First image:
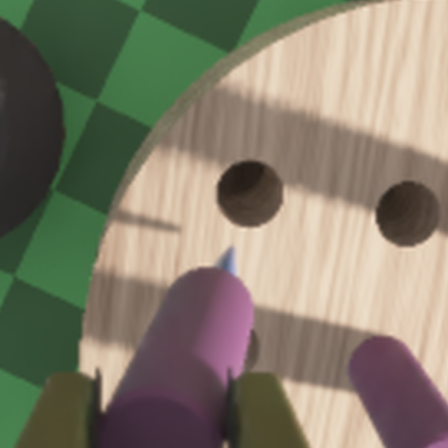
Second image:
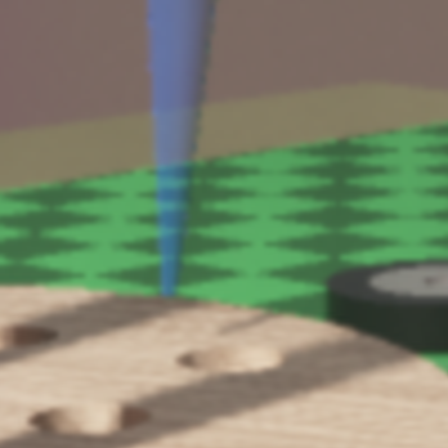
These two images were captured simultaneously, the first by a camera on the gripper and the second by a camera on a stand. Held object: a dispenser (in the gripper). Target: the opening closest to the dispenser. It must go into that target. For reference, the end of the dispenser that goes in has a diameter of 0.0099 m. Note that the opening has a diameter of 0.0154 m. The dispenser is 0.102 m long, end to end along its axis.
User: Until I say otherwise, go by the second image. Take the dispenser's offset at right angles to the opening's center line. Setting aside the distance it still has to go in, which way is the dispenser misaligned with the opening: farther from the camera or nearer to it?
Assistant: Farther

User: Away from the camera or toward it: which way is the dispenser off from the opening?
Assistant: away

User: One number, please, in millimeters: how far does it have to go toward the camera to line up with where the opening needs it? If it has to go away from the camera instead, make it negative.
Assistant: +8.3 mm

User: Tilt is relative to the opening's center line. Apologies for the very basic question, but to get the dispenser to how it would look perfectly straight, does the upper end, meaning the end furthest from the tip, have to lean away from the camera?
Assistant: No

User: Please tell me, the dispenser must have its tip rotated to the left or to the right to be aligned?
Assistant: To the right.

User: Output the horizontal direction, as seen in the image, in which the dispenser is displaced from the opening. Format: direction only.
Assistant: left
